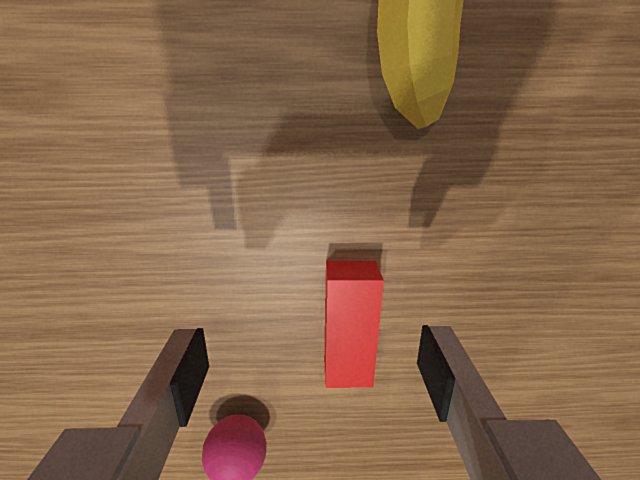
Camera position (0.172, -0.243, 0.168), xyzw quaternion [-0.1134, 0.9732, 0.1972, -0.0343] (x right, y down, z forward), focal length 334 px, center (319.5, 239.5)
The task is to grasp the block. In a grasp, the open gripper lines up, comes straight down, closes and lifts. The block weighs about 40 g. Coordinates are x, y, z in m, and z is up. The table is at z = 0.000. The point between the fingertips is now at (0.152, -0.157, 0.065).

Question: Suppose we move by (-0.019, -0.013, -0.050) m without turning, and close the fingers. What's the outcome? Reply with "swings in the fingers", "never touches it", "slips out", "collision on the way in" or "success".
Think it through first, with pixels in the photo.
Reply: Open fingertips: (275, 266) and (433, 265)
Their height above the table: 0.014 m
Way in: clear.
The fingers overlap it by 0.008 m from their tips.
Width at the pads: 0.027 m
Once gripped, the pads press on it head-on.
Weight: about 40 g
Center of mass: (350, 325), 0.035 m horizontally from the middle of where it's gripped
The pads can hold that.
Answer: success

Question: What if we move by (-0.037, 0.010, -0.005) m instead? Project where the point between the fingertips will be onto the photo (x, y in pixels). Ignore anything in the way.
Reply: (392, 371)

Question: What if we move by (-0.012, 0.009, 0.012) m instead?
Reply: (340, 390)

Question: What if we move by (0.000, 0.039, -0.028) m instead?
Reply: (296, 367)
